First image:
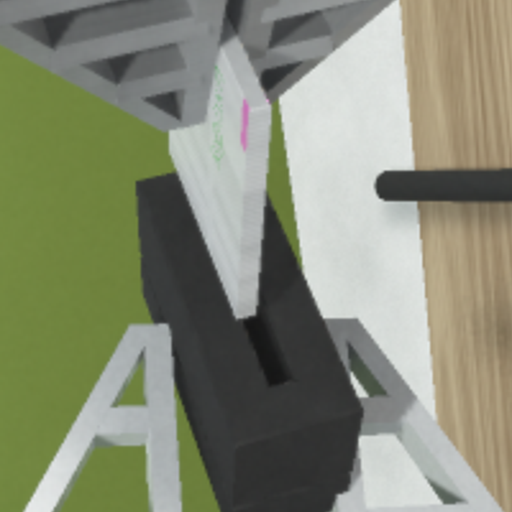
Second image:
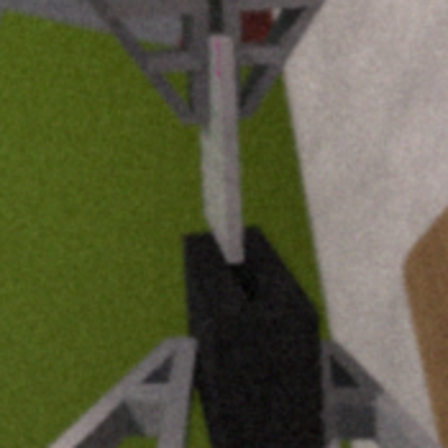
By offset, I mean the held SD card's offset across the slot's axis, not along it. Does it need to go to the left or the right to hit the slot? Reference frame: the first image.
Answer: right
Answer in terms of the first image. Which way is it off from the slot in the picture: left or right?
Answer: Left
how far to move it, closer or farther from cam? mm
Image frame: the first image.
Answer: closer, 6 mm
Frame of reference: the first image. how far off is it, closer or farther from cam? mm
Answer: farther, 6 mm
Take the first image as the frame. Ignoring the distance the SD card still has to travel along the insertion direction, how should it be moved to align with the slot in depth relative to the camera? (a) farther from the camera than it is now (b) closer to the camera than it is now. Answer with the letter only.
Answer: b
